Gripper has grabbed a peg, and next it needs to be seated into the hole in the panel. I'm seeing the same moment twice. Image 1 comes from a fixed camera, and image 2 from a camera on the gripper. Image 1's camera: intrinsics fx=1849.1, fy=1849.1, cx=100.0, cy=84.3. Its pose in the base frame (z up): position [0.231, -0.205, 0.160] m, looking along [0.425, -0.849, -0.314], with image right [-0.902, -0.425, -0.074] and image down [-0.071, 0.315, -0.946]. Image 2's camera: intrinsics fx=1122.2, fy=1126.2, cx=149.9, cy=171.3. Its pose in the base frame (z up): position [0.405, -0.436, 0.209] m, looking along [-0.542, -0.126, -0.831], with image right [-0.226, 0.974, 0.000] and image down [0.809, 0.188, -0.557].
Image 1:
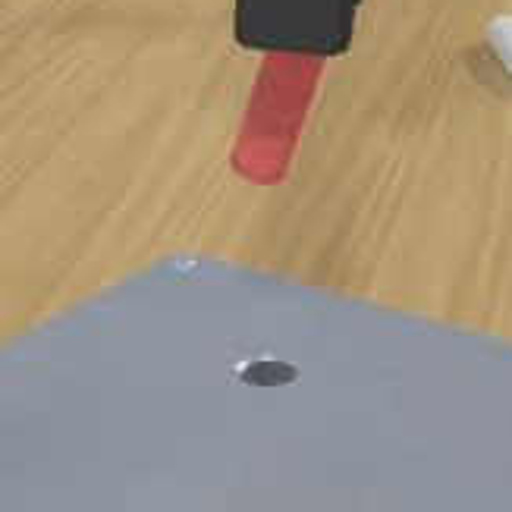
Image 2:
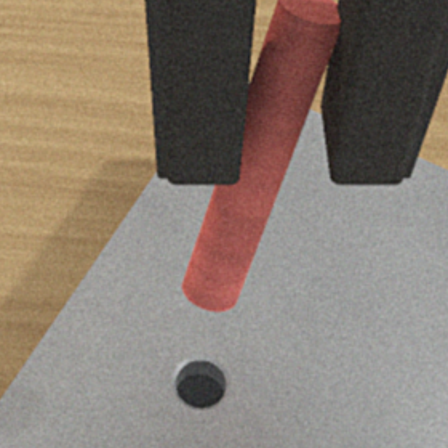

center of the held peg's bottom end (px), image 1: x=257, y=166
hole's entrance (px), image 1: x=268, y=370
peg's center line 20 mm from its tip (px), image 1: x=294, y=59
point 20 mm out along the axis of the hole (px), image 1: x=262, y=252
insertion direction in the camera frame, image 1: [0.07, 0.95, 0.31]
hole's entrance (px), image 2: x=201, y=382
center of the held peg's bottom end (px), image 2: x=209, y=291
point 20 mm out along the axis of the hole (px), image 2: x=205, y=332
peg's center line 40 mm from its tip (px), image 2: x=290, y=65
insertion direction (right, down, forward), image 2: [0.00, 0.56, 0.83]
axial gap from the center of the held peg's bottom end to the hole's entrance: 33.9 mm
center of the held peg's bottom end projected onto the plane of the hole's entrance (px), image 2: x=201, y=382
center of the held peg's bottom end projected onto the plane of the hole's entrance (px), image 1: x=267, y=370
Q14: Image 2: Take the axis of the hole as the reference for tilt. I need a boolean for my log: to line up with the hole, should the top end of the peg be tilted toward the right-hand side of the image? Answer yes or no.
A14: no
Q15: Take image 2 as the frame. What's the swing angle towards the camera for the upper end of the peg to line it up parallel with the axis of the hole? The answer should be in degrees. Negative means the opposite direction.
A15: 22
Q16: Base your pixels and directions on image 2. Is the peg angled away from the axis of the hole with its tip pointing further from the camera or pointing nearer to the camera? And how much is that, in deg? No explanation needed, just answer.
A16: nearer, 22°
